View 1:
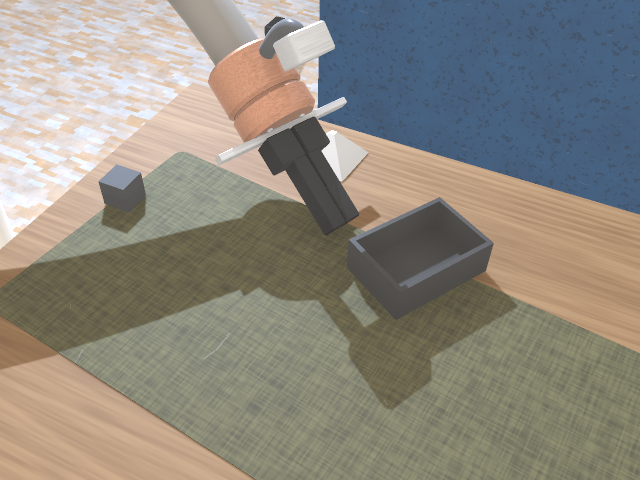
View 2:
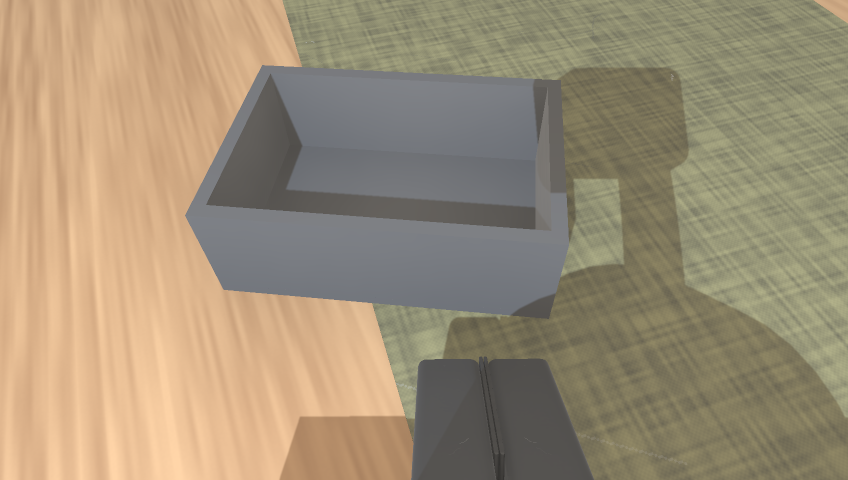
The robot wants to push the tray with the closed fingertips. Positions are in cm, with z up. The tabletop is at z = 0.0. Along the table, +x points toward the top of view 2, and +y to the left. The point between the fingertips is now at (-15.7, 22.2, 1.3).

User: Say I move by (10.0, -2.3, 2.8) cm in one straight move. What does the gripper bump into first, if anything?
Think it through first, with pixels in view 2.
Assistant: Path of the gripper's tip: (482, 400) to (541, 46)
Height above the table: 1.3 cm to 4.1 cm
After 2.7 cm, a finger hits the tray at (554, 254).
Answer: The tray

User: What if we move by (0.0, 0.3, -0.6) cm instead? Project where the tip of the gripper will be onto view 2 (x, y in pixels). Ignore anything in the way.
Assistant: (466, 411)

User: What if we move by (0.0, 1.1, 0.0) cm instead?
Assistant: (435, 401)
